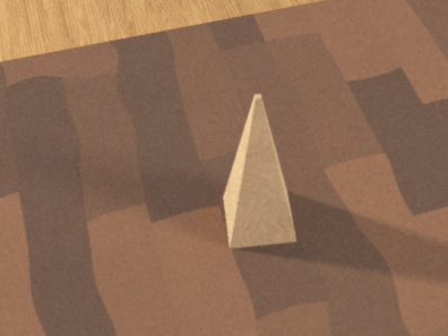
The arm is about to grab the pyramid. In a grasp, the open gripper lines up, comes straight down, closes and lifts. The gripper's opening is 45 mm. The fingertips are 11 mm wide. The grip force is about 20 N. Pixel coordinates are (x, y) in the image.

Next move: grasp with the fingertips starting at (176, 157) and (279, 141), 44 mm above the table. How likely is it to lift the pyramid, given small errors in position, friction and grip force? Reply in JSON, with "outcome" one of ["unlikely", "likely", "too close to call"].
{"outcome": "likely"}
